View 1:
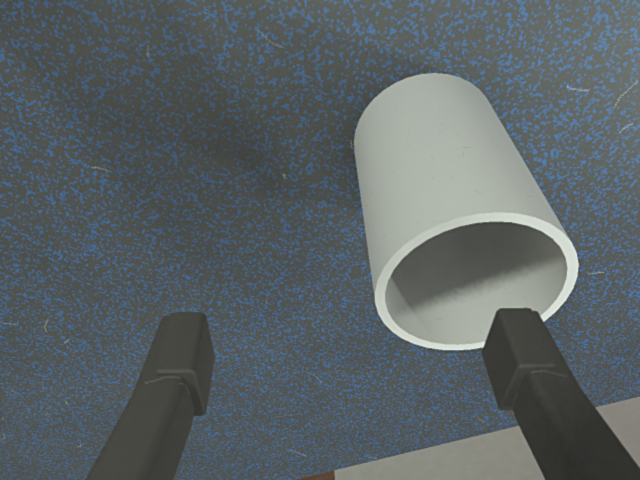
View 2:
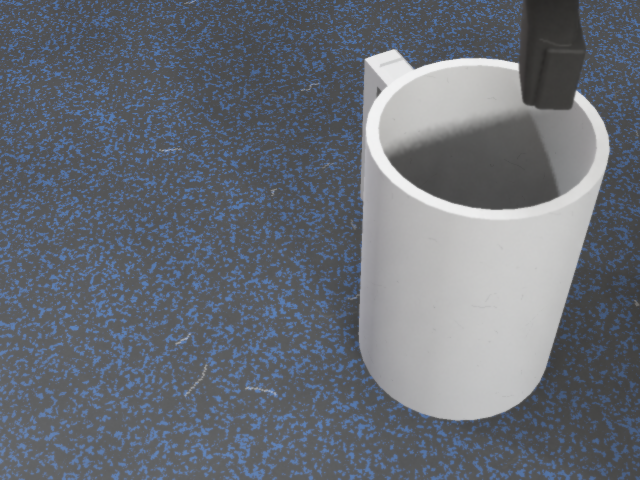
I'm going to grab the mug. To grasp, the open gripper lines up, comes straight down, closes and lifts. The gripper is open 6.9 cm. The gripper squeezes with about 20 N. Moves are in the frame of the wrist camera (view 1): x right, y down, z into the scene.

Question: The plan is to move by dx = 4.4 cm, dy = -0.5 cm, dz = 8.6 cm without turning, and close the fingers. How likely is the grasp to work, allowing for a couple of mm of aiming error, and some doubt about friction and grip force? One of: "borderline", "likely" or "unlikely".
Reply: borderline

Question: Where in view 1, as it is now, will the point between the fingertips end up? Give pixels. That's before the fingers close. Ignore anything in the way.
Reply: [444, 282]

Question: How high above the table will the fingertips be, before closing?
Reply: 7.3 cm

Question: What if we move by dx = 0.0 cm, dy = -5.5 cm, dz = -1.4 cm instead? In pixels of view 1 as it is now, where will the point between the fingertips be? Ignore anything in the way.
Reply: [354, 95]

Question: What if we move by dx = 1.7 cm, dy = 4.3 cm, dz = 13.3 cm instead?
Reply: [367, 369]

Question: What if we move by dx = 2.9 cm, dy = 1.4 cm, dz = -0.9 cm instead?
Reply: [480, 403]
